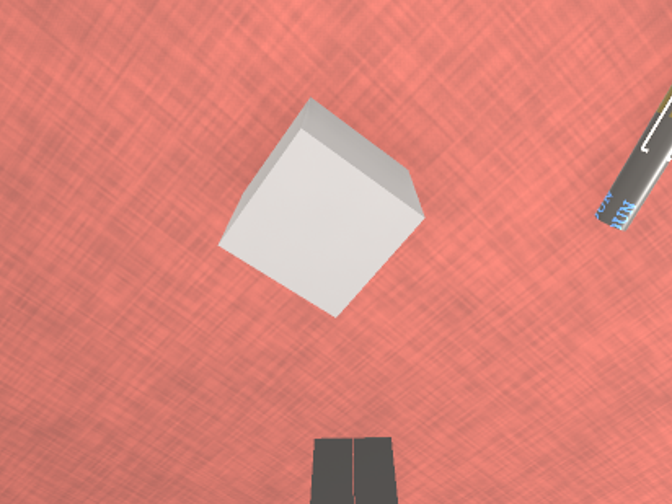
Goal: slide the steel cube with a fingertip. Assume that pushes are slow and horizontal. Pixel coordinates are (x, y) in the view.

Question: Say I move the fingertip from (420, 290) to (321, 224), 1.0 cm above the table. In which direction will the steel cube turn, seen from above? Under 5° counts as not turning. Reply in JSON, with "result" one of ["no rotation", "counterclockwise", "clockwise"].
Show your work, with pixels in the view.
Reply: In the view, it goes mostly left.
The center of mass is at (322, 203). Projected to the push's height, it's at (324, 188).
The push's line passes below the center of mass.
Pushing left, below the center of mass, turns it clockwise.
Answer: {"result": "clockwise"}
